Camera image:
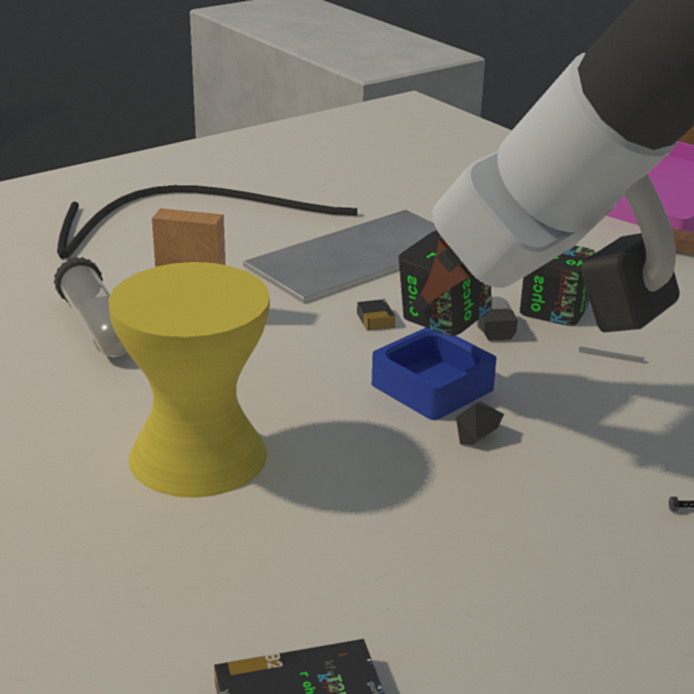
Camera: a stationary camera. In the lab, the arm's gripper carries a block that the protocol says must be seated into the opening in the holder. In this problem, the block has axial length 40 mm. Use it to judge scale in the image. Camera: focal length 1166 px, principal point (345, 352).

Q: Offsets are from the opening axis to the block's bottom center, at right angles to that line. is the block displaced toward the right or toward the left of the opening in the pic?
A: toward the right
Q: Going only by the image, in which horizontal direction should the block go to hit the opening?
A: Leftward
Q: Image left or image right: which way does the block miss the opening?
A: Image right
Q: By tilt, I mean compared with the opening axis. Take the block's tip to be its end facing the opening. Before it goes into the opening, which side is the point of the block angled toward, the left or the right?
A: It's angled toward the right.
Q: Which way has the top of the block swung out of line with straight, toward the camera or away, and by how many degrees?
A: Toward the camera, 4°
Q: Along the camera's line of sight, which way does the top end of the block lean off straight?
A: Toward the camera
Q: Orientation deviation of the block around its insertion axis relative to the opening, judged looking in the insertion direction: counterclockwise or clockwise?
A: counterclockwise
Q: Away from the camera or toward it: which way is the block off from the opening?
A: toward
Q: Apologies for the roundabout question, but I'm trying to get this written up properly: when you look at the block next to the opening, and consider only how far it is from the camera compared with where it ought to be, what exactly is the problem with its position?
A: It's too close to the camera
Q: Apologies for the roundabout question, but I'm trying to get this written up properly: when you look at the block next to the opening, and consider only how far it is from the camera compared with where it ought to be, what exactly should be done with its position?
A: Move it farther from the camera
